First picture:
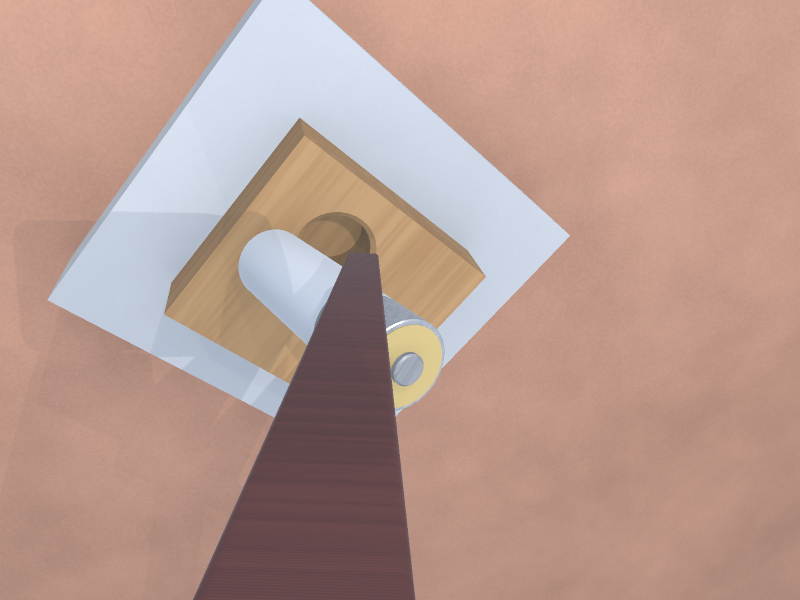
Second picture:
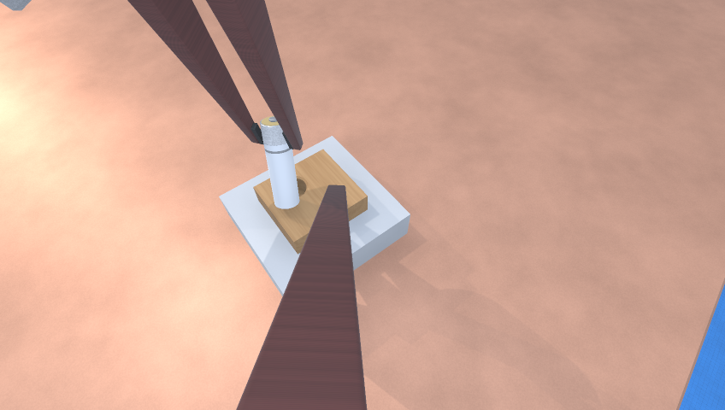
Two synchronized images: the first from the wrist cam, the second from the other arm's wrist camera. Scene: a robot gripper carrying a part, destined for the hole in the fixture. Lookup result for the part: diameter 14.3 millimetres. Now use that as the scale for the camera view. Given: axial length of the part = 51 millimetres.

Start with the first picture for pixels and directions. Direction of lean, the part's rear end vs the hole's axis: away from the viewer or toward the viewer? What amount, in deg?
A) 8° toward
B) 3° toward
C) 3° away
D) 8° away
B

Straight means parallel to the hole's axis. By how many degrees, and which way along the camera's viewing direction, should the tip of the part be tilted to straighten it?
3° toward the camera

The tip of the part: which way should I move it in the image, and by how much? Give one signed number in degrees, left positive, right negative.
-21°

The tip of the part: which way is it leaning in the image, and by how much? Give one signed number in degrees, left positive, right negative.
21°
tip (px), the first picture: (272, 263)
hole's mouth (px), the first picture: (335, 250)
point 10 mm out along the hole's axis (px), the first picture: (341, 272)
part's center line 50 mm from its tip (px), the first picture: (404, 367)
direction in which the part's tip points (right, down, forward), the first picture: [-0.53, -0.34, 0.78]
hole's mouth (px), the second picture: (293, 187)
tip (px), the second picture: (287, 202)
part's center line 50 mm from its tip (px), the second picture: (274, 120)
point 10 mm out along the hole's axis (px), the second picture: (291, 176)
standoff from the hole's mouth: 2 mm
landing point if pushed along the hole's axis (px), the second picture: (287, 204)
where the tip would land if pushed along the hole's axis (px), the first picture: (271, 258)

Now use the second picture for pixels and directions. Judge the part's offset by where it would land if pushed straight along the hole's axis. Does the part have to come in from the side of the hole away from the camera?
No

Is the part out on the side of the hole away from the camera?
No
